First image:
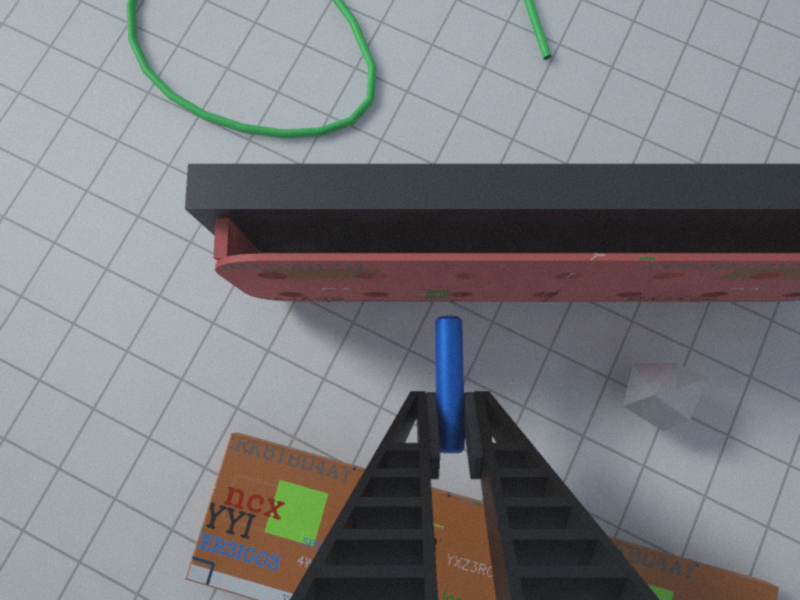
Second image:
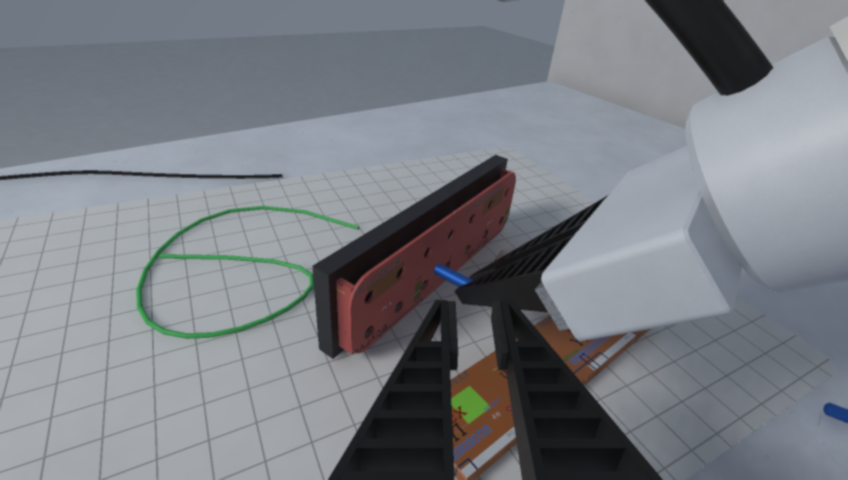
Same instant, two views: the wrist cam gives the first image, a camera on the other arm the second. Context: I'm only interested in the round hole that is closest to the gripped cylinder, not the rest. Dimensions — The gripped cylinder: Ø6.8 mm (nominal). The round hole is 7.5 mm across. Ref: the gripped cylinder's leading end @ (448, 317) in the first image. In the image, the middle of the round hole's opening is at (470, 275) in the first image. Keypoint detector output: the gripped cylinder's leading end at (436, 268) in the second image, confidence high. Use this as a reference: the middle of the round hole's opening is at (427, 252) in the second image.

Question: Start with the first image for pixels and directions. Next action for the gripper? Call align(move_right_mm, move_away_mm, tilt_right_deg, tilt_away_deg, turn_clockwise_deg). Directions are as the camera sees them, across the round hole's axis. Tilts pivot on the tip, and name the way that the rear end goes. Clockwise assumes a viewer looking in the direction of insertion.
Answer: align(5.6, -2.1, 0, 0, 0)
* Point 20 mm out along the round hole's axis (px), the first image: (472, 358)
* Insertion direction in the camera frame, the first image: [0.00, -0.98, 0.18]
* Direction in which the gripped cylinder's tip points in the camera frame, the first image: [0.00, -0.98, 0.18]
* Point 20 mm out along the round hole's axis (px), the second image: (457, 267)
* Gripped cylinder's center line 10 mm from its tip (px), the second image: (451, 276)
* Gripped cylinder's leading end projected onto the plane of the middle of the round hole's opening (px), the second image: (421, 261)
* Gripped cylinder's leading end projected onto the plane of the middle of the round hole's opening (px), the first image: (447, 278)
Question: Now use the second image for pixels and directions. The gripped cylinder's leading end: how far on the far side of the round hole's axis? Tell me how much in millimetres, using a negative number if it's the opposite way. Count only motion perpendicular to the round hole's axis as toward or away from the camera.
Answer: -2.2
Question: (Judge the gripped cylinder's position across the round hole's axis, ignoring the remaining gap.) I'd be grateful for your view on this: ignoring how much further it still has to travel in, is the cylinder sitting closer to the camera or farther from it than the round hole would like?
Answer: closer
